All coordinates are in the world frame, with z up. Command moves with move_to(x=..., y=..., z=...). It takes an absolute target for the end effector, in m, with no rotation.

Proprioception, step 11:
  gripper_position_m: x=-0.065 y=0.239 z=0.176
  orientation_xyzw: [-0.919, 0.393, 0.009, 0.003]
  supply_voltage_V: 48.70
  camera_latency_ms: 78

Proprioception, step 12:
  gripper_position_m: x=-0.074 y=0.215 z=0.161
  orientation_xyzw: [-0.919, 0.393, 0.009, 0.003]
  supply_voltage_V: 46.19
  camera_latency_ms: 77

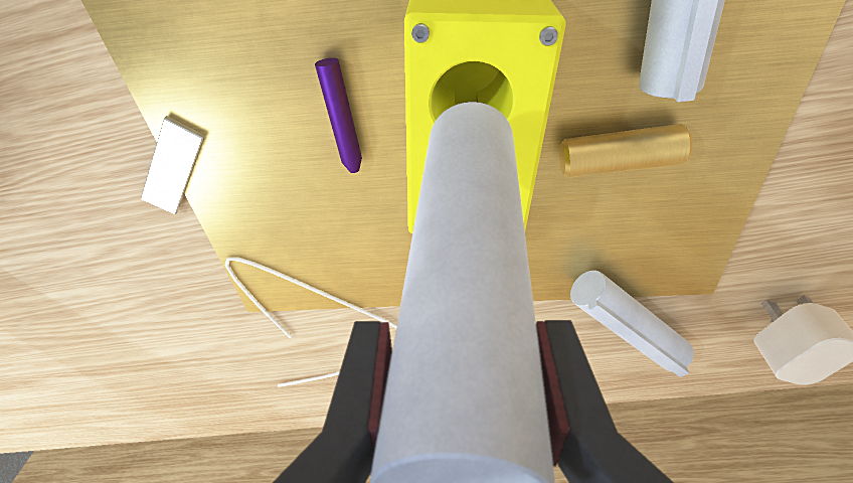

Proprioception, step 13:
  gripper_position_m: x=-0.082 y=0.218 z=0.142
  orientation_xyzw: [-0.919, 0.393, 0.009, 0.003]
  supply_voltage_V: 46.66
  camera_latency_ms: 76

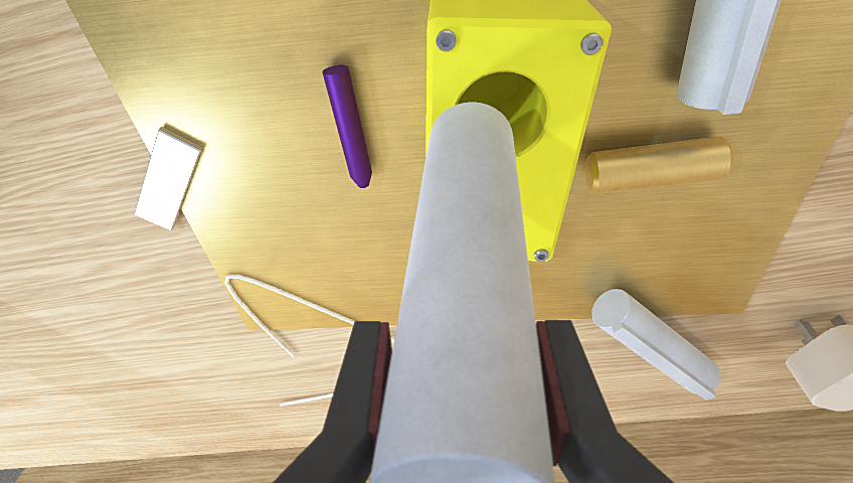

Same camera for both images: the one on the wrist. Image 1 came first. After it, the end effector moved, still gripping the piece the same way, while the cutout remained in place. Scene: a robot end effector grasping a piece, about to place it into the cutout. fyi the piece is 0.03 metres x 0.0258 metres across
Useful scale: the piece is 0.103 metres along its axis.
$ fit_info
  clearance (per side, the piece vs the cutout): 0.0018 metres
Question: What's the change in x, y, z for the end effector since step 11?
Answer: x=-0.017 y=-0.021 z=-0.034
